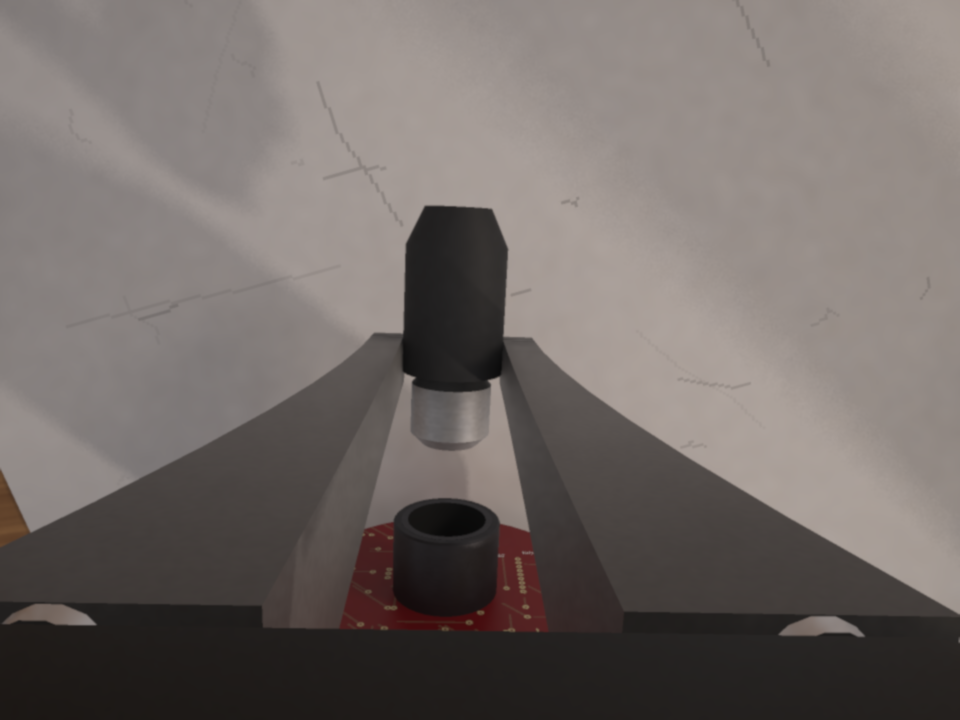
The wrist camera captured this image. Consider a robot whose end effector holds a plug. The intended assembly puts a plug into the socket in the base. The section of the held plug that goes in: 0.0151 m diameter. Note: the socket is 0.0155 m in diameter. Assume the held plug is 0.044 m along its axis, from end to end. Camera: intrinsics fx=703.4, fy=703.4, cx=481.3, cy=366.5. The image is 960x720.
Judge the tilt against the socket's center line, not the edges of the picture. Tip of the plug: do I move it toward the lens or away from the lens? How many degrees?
Away from the lens, 2°

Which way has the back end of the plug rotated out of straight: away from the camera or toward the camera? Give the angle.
Away from the camera, 2°
